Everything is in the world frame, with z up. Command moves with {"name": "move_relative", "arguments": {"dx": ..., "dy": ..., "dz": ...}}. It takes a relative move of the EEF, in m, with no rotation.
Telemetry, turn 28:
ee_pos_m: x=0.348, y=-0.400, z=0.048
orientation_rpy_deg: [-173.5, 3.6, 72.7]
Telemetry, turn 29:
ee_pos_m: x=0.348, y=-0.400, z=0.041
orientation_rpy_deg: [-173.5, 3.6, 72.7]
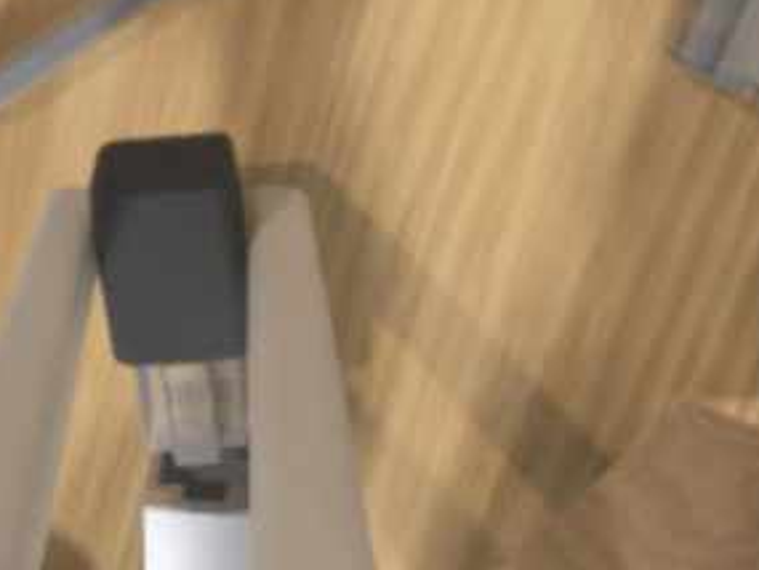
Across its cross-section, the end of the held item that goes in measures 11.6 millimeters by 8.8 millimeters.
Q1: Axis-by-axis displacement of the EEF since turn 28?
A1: x=0.000, y=0.000, z=-0.007
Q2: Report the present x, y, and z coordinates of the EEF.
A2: x=0.348, y=-0.400, z=0.041
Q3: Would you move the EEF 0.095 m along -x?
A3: {"name": "move_relative", "arguments": {"dx": -0.095, "dy": 0.000, "dz": 0.000}}
